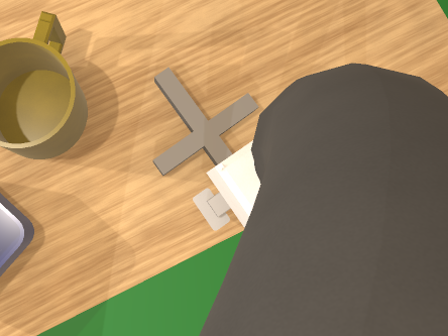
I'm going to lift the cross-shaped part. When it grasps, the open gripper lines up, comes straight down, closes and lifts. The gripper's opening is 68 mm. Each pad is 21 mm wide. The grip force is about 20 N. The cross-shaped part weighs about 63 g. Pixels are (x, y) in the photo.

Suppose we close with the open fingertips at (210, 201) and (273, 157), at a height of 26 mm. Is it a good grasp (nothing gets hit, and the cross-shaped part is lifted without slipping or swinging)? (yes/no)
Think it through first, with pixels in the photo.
Way in: clear.
Between the pads: nothing. They close 7 mm short of it.
Answer: no
